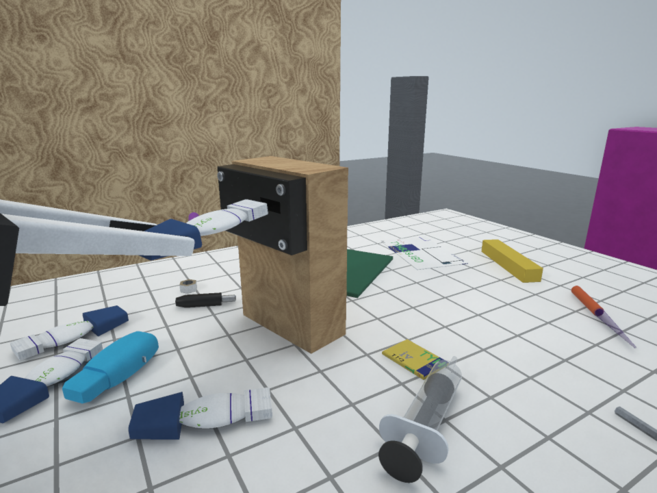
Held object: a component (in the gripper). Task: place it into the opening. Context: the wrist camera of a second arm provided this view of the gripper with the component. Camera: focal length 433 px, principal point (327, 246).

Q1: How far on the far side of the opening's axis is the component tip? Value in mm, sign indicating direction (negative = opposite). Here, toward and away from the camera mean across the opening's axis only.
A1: -6

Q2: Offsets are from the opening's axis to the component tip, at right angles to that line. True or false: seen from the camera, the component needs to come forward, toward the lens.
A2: False

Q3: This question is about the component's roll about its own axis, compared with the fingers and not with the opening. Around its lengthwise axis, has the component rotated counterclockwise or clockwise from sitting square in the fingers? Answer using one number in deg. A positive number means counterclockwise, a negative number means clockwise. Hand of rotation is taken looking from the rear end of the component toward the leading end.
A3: -0.1

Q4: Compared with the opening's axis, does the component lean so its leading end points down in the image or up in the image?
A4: up

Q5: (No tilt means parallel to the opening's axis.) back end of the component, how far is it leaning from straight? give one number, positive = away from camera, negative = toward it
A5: -1.8°

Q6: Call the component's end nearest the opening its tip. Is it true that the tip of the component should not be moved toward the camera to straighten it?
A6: No
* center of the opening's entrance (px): (270, 205)
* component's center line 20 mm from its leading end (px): (227, 217)

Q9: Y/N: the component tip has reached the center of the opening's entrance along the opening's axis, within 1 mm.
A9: no
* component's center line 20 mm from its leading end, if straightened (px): (225, 213)
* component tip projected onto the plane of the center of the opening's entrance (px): (275, 202)
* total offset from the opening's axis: 6 mm
